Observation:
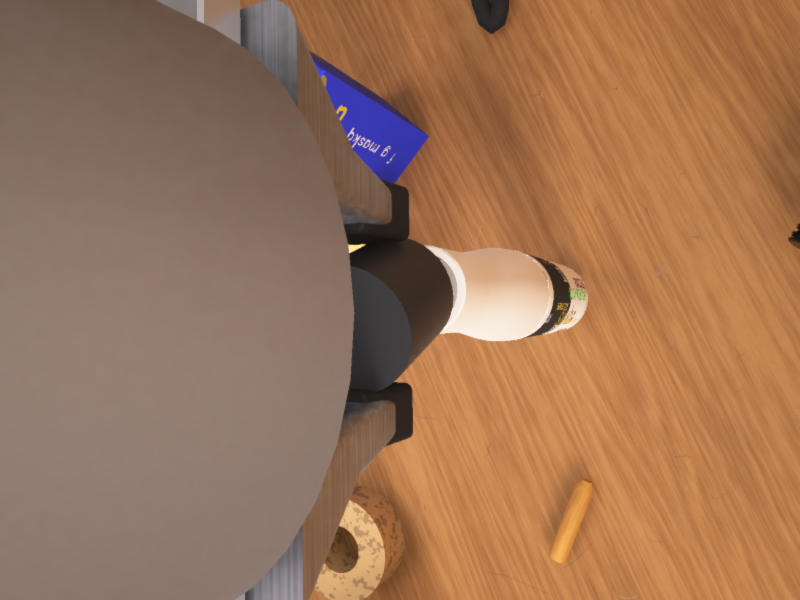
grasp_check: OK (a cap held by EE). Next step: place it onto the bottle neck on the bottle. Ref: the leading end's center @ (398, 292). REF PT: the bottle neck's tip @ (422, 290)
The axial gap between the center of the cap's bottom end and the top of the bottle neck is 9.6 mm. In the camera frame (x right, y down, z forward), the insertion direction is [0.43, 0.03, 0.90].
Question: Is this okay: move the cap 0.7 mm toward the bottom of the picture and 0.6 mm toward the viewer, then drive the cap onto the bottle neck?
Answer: No. That move goes the wrong way. Swing the cap's rear end 18° toward the top of the picture and 3° away from the viewer, pivoting on its leading end. Shift the cap 0.7 mm toward the top of the picture and 0.6 mm toward the viewer. Then push it straight on.
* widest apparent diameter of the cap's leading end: 115 px
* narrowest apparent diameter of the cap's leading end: 101 px
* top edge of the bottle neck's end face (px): (425, 245)
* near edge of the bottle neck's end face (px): (465, 292)
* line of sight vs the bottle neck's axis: 23°
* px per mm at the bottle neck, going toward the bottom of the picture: 5.1
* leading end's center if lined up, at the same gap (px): (401, 288)
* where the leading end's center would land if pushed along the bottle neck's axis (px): (419, 293)
